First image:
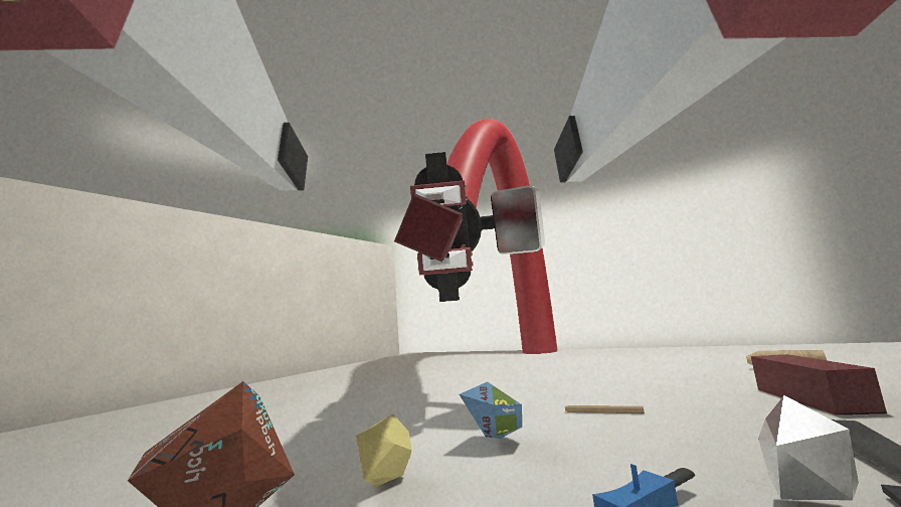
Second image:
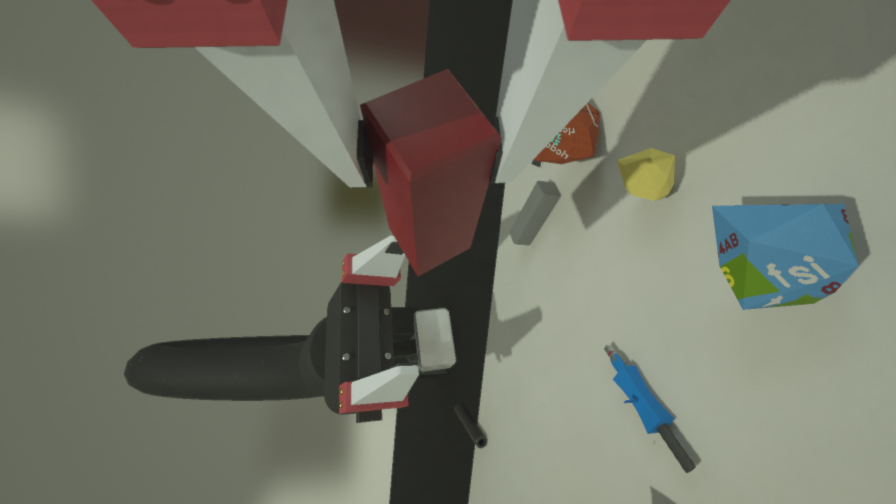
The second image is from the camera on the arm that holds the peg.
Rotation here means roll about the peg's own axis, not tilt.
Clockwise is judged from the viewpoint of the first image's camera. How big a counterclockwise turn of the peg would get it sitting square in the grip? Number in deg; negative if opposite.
+28.3
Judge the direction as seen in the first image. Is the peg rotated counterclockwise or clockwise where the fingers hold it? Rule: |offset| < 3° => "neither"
clockwise
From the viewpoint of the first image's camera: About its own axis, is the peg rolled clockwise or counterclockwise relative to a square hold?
clockwise
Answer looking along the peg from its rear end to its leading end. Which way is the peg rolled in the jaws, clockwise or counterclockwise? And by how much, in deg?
counterclockwise, 28.3°
